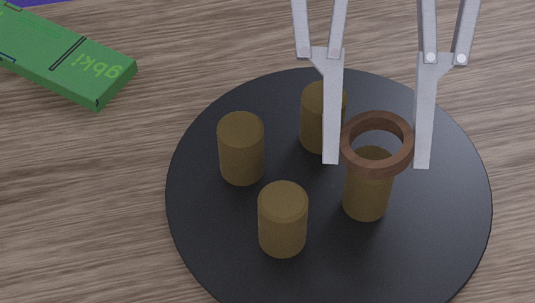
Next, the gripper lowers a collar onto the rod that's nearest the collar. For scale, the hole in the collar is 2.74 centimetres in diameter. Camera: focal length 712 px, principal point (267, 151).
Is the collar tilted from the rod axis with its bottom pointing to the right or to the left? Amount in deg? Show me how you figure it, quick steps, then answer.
Bottom at (376, 150)
10 mm back along its center line: (376, 138)
If it were straight, that would be at (378, 138)
The difference has a component of 2.9 px to the left
At about 2.02 px/mm, that's 2.9 / 2.02 = 1.4 mm
Its upper end leans asin(1.4 / 10) = 8° that way, so its bottom points to the right
Final answer: right, 8 deg
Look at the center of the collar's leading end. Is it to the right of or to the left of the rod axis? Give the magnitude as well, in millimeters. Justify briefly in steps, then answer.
Bottom at (376, 150), rod at (372, 162)
Gap along the axis ≈ 9.4 mm
Pushed straight on, it lands at (374, 161)
Its miss has a component of 2.0 px to the right
Scale that way ≈ 1.94 px/mm
Offset = 2.0 / 1.94 = 1.0 mm
Final answer: right, 1.0 mm
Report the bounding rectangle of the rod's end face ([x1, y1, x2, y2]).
[351, 145, 393, 179]
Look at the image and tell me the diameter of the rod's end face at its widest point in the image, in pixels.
42 px
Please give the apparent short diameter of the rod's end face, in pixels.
33 px
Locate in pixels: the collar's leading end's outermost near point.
(371, 180)
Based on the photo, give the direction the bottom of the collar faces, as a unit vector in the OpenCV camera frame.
[0.15, 0.61, 0.78]
